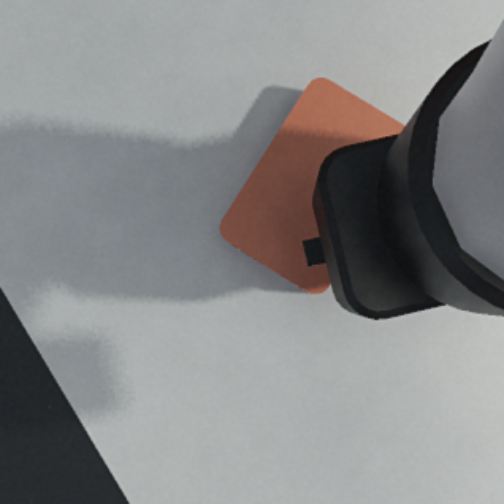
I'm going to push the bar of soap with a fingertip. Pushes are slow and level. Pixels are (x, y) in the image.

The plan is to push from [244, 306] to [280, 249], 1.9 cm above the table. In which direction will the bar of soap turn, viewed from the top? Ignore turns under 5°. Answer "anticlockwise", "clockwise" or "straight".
straight
